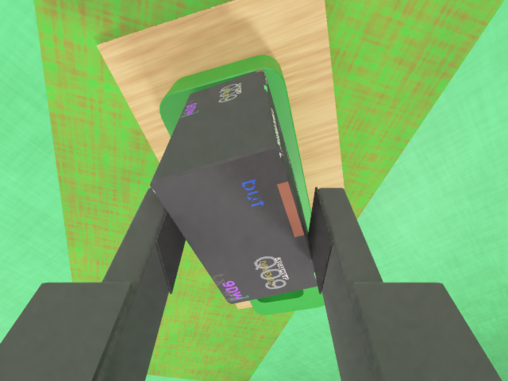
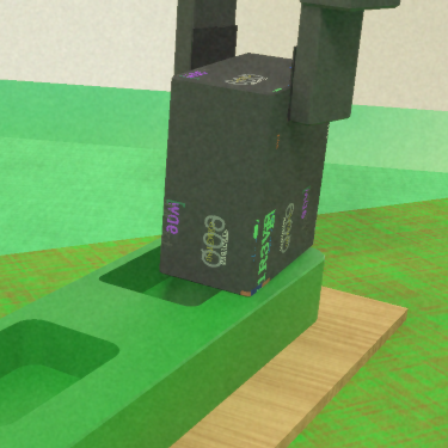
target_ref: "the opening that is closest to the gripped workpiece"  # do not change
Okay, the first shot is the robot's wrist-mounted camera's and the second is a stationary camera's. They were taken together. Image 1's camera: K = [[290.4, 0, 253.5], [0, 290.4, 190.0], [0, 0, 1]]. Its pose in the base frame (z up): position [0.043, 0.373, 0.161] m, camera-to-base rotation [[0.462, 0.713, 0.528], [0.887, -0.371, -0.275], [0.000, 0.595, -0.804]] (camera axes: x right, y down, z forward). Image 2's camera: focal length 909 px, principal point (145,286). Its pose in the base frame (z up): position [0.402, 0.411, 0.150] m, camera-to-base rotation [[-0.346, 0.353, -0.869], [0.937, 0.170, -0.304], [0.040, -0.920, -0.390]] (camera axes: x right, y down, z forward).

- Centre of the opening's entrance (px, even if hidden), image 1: (233,170)
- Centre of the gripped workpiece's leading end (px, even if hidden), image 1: (246,140)
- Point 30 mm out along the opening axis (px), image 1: (230,206)
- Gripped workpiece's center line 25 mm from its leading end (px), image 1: (247,168)
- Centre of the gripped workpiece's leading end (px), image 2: (239,258)
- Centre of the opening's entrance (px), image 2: (191,265)
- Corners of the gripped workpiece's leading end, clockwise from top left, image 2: (159,272), (231,225), (312,244), (249,297)
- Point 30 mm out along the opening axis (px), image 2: (196,184)
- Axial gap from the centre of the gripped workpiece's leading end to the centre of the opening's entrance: 1 mm
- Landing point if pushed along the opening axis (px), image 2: (239,260)
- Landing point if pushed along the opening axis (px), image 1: (246,139)

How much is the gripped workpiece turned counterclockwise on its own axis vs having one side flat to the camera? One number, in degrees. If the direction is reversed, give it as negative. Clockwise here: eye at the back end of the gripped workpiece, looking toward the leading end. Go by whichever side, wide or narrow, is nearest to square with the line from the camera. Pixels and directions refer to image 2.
-22.6

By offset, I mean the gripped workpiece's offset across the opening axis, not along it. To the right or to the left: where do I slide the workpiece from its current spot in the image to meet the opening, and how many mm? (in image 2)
To the left, 17 mm

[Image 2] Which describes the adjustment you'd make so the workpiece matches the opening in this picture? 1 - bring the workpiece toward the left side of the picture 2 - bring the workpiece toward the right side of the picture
1

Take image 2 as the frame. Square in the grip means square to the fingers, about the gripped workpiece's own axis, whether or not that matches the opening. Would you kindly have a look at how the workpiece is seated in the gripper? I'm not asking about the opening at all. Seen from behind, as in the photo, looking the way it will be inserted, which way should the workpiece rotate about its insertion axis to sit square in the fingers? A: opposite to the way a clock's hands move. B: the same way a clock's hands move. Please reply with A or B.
B

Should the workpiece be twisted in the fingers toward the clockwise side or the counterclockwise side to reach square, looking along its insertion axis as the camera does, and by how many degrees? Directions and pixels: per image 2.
the clockwise side, 17.7 degrees

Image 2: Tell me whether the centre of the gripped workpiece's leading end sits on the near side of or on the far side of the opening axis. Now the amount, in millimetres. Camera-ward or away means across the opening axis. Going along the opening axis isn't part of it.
Far side, 8 mm

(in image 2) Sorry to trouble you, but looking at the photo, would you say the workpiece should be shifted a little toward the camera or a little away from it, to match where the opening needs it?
toward

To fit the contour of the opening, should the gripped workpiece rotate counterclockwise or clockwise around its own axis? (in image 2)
Clockwise

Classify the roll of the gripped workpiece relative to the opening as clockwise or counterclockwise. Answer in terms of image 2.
Counterclockwise

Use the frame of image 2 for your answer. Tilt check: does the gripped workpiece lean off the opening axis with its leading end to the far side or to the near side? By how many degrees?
Far side, 1.4 deg

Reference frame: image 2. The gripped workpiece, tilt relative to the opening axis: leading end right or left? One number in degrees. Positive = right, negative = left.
-0.8

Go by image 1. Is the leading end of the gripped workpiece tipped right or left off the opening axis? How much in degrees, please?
Left, 1.6 deg
